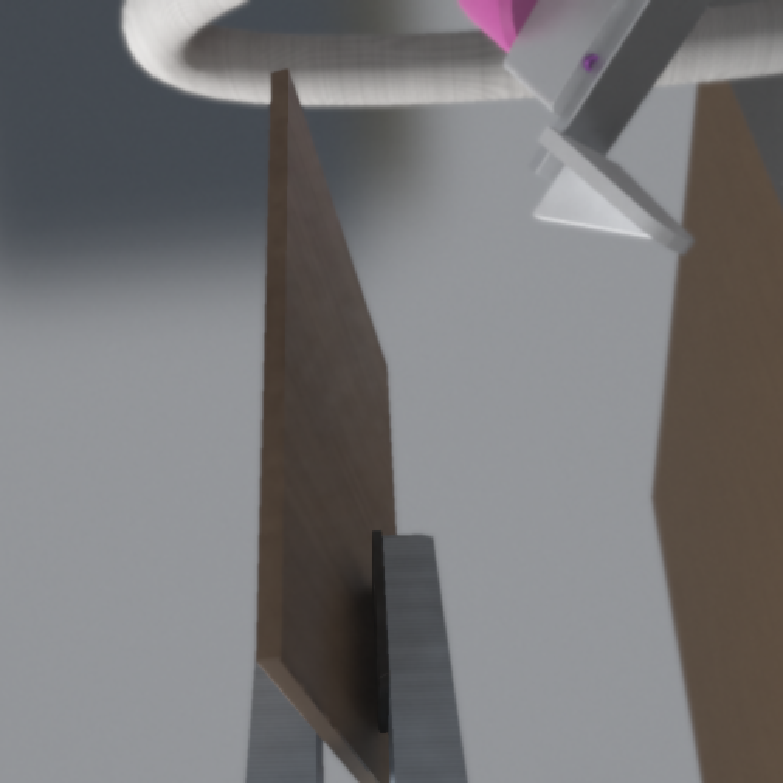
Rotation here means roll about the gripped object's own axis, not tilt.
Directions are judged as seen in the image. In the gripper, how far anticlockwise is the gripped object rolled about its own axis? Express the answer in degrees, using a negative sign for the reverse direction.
13
